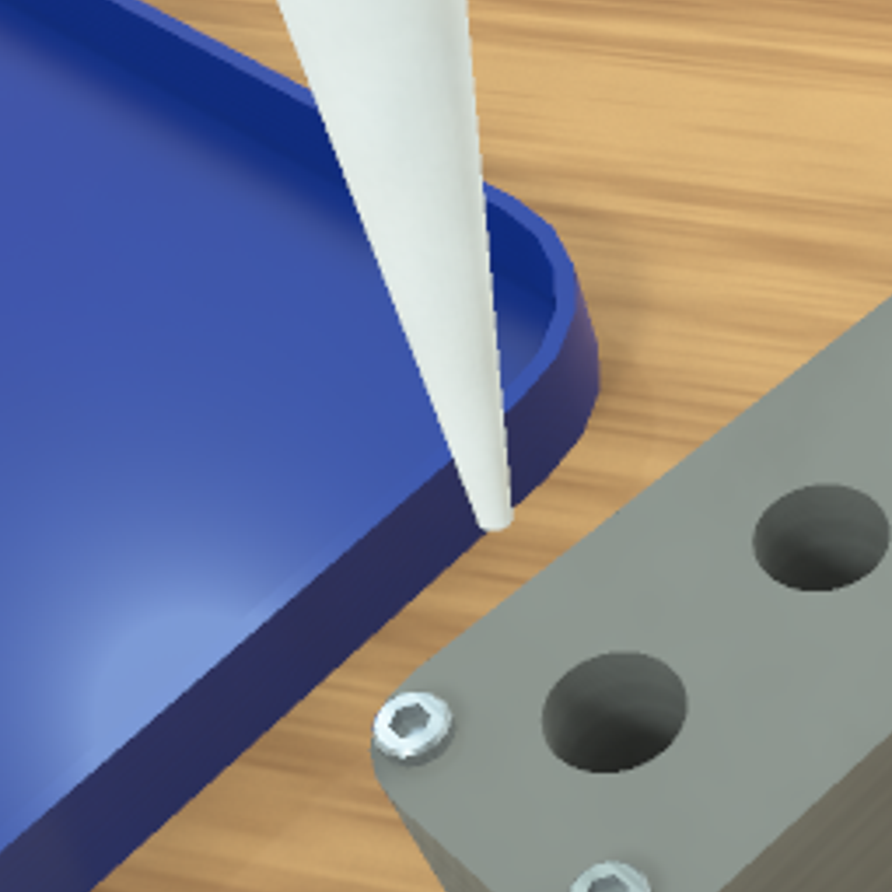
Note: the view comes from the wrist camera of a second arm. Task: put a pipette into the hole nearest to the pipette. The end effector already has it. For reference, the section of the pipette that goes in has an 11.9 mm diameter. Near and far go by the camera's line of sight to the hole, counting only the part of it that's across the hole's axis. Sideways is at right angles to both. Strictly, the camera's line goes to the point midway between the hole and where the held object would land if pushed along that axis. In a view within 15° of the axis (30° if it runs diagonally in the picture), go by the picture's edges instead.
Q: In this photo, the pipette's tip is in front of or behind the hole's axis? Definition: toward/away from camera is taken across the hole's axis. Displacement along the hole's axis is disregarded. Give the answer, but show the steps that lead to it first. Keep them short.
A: Bottom at [495, 520], hole at [614, 711]
Gap along the axis ≈ 29.3 mm
Pushed straight in, it lands at [587, 741]
Its miss has a component of 18.7 px toward the viewer
Scale that way ≈ 9.48 px/mm
Offset = 18.7 / 9.48 = 2.0 mm
Answer: In front
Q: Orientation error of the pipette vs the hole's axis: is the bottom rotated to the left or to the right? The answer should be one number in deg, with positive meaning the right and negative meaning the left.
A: -7
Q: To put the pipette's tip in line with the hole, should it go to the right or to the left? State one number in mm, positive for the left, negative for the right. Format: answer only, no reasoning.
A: -3.1
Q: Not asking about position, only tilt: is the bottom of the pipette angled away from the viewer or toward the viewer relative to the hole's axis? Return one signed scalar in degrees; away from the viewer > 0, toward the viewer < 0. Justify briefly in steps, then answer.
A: If it were straight, the pipette would be seen about 43° from end-on
It's seen about 54° from end-on
Its top leans 54 - 43 = 11° away from the viewer, so its bottom points toward the viewer
Answer: -11
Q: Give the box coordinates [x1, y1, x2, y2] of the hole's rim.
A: [541, 651, 687, 773]
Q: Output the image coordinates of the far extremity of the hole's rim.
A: [592, 657]
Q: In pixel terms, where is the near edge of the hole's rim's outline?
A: [637, 767]
